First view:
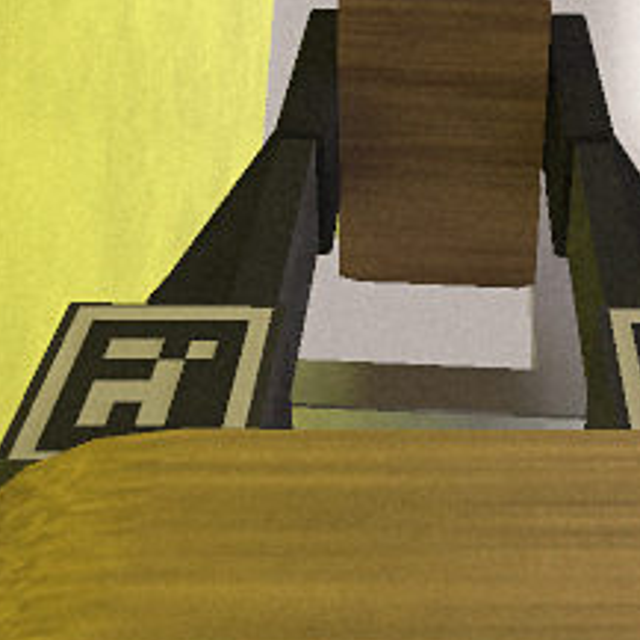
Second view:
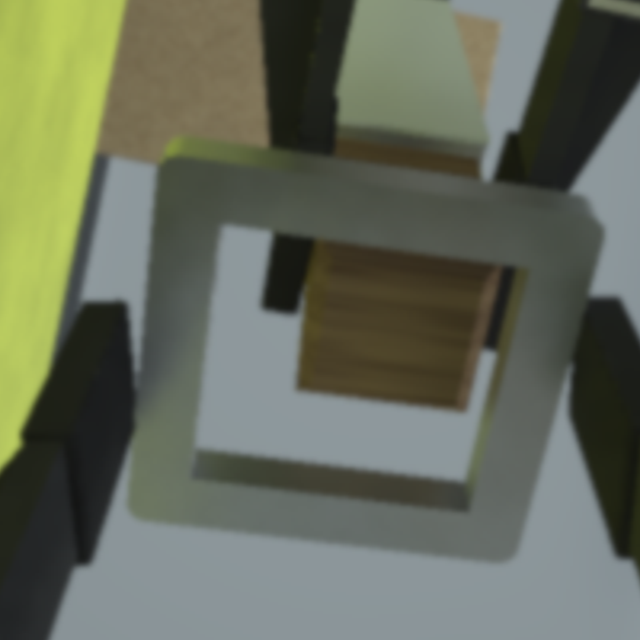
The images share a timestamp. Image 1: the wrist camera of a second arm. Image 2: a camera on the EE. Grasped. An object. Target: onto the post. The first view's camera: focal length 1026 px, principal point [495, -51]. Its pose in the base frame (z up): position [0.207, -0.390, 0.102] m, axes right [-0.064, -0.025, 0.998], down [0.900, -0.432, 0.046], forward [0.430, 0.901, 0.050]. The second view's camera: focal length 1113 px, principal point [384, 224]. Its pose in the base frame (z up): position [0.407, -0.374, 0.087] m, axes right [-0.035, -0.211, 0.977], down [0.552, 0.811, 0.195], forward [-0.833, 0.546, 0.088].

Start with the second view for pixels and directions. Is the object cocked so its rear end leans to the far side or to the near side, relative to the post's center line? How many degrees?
0.1° to the near side
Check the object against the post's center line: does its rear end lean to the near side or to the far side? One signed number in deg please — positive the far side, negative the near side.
-0.1
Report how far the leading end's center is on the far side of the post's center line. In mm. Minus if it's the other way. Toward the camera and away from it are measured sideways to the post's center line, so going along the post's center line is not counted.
-1.1
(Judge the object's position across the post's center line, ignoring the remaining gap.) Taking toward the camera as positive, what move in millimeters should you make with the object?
-1.1 mm
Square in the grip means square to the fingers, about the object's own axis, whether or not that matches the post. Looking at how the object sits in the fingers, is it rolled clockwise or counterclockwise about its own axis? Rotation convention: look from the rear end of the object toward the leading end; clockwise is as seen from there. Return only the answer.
Clockwise
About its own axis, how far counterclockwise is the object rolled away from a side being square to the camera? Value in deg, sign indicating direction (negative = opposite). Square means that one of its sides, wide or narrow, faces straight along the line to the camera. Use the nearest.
-8.1
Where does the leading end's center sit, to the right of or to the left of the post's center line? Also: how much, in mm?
5.4 mm left
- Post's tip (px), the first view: [443, 240]
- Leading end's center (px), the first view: [399, 273]
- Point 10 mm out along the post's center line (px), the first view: [441, 307]
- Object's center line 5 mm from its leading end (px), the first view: [399, 306]
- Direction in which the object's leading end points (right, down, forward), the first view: [0.04, -0.96, -0.29]
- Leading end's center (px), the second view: [353, 350]
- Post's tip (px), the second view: [396, 335]
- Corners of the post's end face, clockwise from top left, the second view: [332, 258], [485, 280], [456, 407], [311, 388]
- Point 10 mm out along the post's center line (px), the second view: [398, 379]
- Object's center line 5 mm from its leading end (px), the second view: [352, 372]
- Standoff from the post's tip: 5.1 mm
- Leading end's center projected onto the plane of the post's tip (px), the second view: [353, 329]
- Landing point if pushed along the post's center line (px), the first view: [400, 239]
